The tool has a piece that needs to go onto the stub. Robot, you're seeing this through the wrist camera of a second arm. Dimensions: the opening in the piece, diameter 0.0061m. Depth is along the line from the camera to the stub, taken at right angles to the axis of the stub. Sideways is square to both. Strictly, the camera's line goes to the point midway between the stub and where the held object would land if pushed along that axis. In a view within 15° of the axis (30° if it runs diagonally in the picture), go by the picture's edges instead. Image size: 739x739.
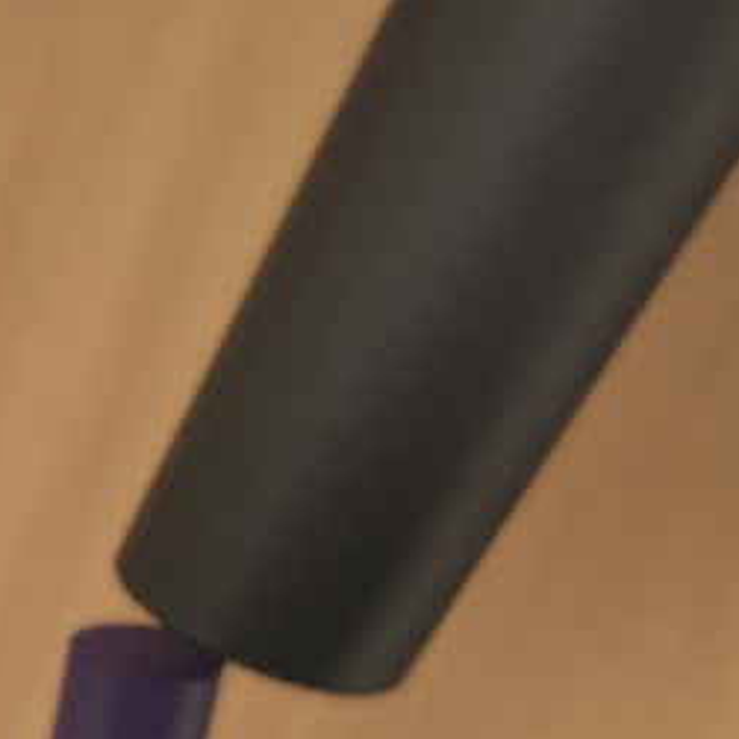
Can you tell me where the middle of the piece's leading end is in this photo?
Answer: [252, 621]

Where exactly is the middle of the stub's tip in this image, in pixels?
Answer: [146, 651]

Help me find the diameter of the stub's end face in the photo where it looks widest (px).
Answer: 160

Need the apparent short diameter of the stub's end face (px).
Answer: 58

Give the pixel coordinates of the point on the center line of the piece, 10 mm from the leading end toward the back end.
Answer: [401, 357]

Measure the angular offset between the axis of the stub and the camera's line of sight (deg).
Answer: 67.9

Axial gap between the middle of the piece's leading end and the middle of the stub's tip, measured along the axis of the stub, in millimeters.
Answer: 1.4 mm

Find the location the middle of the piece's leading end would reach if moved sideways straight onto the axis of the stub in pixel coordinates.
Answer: [154, 615]

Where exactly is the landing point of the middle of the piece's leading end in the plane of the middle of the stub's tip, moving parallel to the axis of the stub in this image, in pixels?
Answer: [243, 657]

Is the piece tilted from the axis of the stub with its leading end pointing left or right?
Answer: Left

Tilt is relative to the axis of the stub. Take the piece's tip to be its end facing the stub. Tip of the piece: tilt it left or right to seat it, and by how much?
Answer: Right by 14.4°

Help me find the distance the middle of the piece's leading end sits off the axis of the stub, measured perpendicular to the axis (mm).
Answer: 3.5
